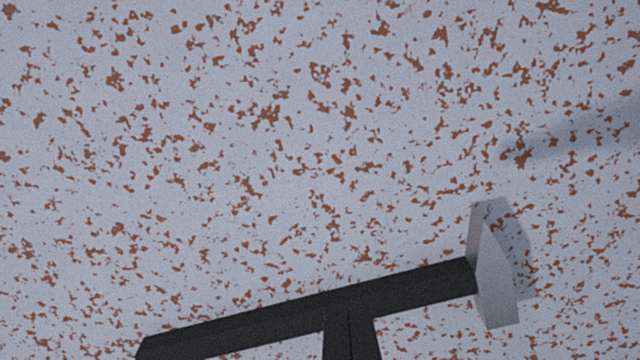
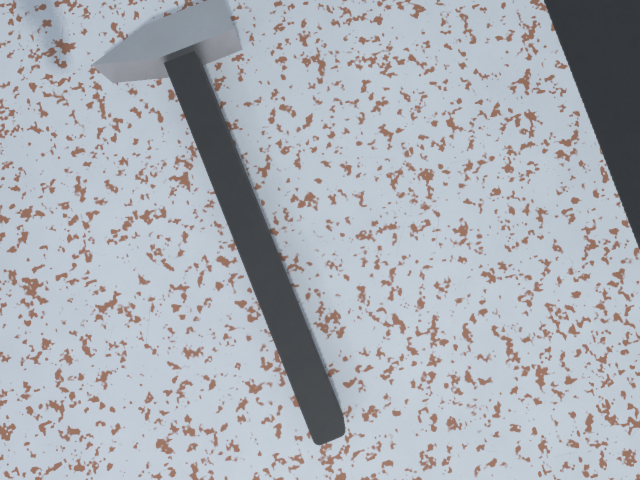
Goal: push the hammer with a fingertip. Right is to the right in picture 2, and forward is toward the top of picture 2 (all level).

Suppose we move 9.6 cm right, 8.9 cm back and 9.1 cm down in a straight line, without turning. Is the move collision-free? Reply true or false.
true
